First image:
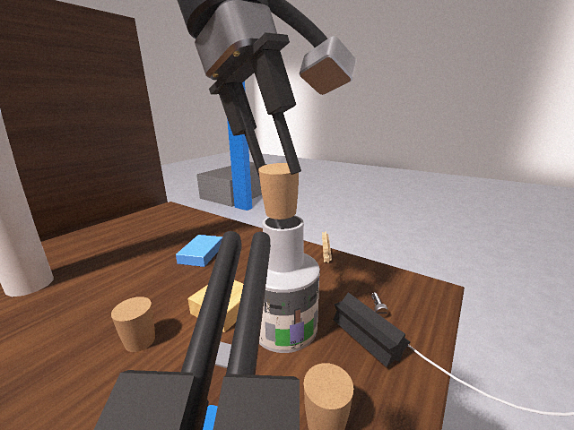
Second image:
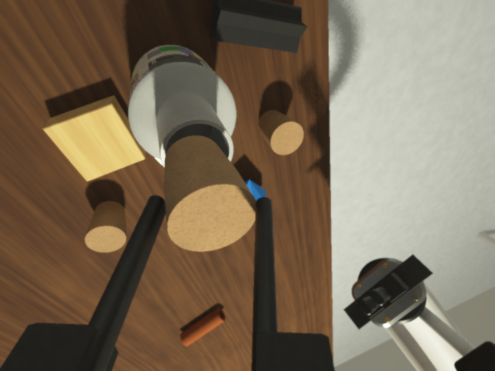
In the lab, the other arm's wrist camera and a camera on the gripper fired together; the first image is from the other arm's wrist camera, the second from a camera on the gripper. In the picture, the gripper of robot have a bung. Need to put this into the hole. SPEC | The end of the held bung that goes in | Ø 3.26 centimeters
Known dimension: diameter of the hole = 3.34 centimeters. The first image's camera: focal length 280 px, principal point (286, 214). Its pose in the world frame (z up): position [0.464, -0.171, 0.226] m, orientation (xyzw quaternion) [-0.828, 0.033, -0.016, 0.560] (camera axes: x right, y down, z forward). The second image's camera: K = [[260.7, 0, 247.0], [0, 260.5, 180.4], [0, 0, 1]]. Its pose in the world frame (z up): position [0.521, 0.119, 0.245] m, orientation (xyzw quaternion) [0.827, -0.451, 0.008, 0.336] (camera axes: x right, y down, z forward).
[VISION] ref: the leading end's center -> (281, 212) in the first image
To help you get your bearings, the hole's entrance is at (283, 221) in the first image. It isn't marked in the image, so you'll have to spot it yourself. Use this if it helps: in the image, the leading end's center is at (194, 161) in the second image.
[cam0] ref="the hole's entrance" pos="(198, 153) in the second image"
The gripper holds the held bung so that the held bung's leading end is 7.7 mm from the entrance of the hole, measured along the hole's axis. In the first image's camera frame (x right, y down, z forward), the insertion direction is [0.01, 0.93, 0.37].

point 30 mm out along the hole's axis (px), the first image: (282, 190)
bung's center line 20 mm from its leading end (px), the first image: (279, 192)
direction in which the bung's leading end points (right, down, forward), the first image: [0.04, 0.90, 0.43]
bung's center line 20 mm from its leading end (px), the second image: (202, 185)
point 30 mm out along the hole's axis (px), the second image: (210, 186)
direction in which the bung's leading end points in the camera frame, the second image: [-0.34, -0.59, 0.73]
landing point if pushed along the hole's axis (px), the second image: (191, 153)
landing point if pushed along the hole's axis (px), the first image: (281, 220)
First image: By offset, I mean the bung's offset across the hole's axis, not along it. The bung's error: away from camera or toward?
Away from the camera.
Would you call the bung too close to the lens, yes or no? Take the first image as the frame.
No
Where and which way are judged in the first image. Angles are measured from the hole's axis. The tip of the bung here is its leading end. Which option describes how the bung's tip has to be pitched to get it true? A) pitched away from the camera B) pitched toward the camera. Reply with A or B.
B
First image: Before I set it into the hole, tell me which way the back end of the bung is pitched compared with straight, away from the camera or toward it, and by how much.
Toward the camera by 3.4°
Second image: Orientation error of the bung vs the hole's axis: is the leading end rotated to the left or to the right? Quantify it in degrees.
0.7° left
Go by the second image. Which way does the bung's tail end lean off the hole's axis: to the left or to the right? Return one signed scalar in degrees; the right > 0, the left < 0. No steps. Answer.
0.7
